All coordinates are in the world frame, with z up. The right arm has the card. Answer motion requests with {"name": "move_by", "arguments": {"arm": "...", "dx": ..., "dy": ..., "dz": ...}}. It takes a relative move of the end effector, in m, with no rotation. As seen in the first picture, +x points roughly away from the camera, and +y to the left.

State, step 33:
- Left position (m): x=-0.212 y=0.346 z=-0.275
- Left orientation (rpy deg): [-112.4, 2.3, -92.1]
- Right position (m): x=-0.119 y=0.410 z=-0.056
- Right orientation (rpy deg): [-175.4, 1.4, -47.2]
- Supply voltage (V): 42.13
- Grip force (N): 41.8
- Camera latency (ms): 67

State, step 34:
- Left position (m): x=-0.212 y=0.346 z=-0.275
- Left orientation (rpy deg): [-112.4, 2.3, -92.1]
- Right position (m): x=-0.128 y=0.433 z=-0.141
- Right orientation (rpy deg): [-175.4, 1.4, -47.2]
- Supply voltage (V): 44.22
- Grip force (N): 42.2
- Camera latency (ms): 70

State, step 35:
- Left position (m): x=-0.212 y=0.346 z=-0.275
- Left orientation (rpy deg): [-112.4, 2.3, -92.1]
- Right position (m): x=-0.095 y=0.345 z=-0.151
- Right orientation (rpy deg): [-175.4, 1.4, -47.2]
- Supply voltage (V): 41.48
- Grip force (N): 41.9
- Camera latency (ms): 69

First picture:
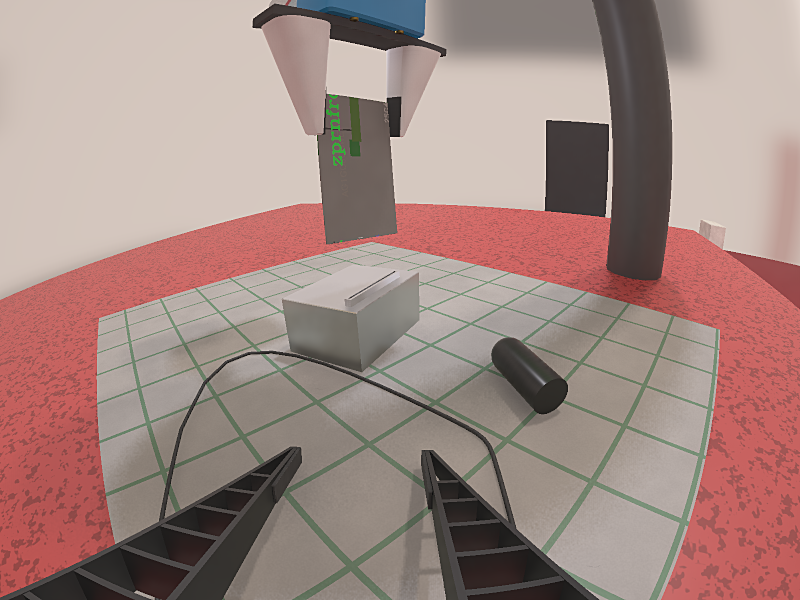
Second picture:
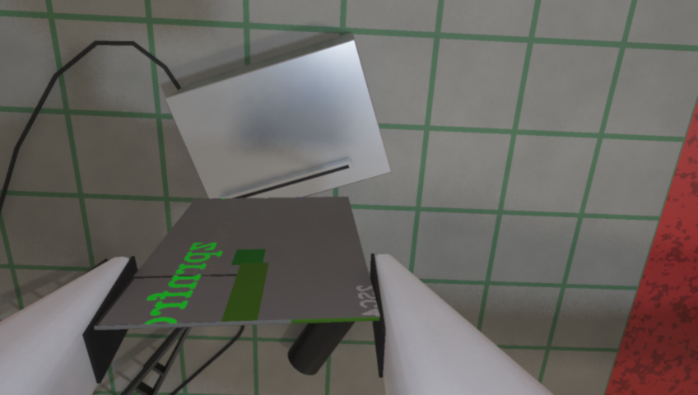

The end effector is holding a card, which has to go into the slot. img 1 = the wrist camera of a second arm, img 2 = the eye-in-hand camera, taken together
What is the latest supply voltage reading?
41.48 V
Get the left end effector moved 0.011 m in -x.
{"name": "move_by", "arguments": {"arm": "left", "dx": -0.011, "dy": 0.000, "dz": 0.000}}
